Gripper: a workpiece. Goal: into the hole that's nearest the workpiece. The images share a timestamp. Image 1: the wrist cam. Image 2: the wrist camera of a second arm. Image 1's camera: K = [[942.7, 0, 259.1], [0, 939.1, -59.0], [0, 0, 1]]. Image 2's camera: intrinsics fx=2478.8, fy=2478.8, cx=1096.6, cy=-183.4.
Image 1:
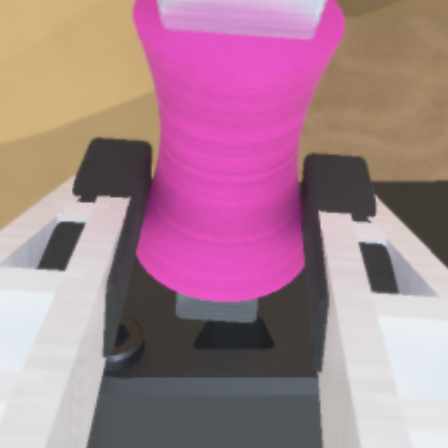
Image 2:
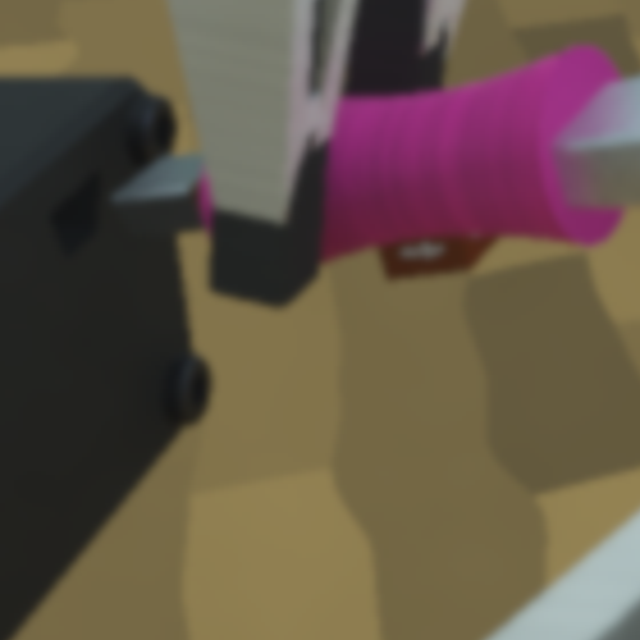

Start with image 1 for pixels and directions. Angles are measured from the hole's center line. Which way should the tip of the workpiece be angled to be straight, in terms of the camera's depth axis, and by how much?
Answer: Toward the camera, 10.5°

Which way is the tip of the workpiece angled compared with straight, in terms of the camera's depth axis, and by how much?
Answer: Away from the camera, 10.5°

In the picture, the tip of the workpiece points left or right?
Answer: left

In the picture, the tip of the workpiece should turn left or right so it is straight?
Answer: right

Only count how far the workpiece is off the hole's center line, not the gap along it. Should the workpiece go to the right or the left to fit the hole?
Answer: It should go to the right.

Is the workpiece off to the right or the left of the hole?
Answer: It's off to the left.
